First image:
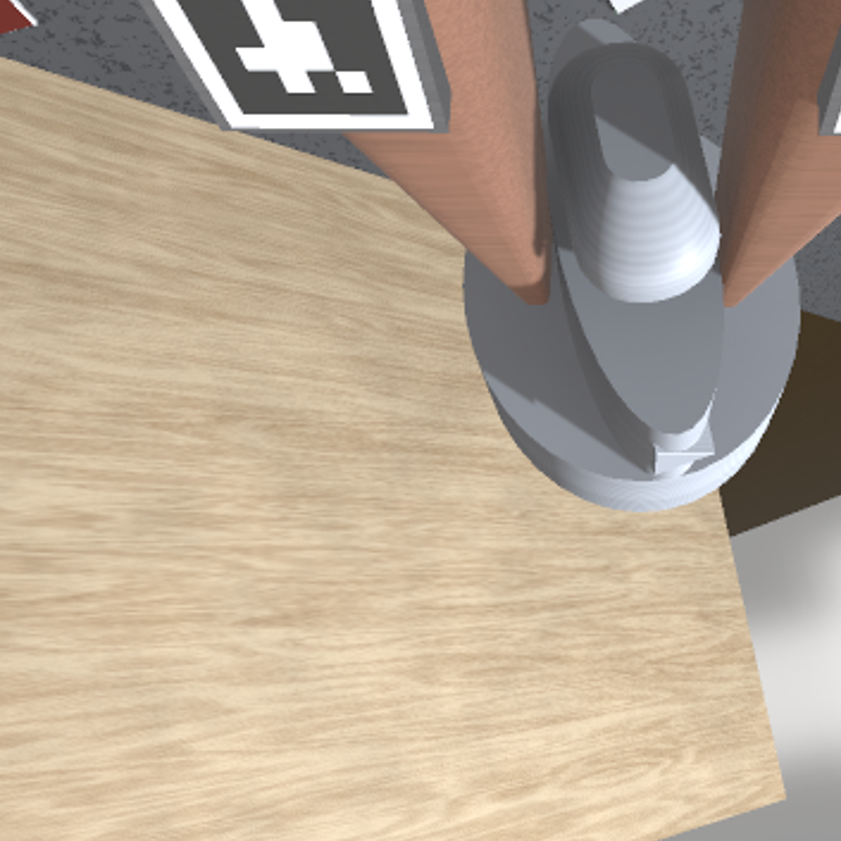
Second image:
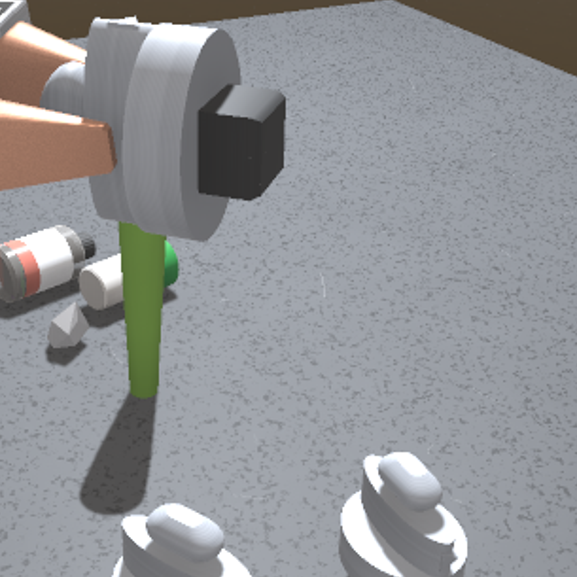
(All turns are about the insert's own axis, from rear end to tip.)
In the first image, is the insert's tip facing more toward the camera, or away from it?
away
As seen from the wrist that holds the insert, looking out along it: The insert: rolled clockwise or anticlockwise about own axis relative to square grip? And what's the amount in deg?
12 degrees anticlockwise
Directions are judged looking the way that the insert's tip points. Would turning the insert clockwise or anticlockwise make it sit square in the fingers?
clockwise
